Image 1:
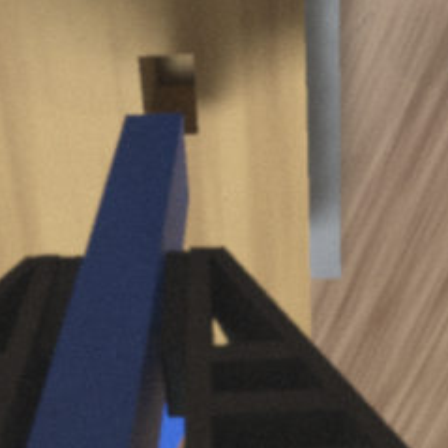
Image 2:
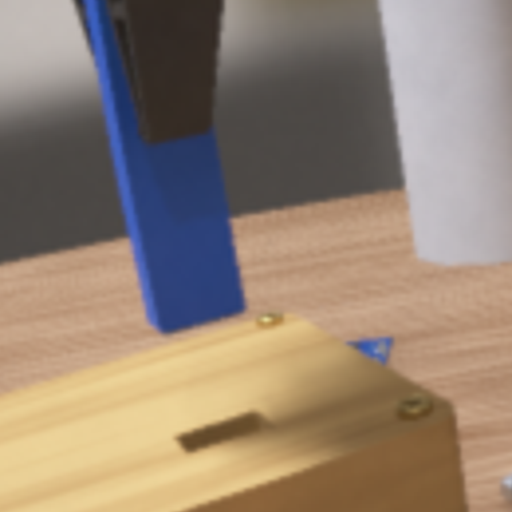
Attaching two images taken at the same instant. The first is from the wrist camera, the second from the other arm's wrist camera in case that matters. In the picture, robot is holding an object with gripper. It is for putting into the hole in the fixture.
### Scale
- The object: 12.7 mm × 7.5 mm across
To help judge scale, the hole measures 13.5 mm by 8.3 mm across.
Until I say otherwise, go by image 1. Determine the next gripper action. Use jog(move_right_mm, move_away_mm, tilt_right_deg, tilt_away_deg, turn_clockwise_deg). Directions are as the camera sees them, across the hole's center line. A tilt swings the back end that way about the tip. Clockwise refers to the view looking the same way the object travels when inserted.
jog(-0.2, -0.1, 0, 0, 0)

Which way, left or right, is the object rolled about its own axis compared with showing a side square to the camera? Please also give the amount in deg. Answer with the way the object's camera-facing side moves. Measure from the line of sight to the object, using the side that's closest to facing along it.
left, 15 deg
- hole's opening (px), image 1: (168, 95)
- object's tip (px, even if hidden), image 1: (158, 153)
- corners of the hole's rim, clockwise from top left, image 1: (137, 56), (192, 54), (198, 134), (145, 135)
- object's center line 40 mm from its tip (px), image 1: (113, 382)
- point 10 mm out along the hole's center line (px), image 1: (162, 127)
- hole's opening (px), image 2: (222, 431)
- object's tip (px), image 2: (198, 320)
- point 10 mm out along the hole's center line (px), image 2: (208, 366)
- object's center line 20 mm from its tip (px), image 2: (169, 180)
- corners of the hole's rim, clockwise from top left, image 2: (172, 436), (256, 409), (275, 425), (187, 454)
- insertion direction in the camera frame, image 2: [0.13, 0.92, 0.37]
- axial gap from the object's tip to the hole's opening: 0.017 m
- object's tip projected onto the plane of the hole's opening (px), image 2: (222, 431)
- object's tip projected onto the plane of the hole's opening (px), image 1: (170, 96)
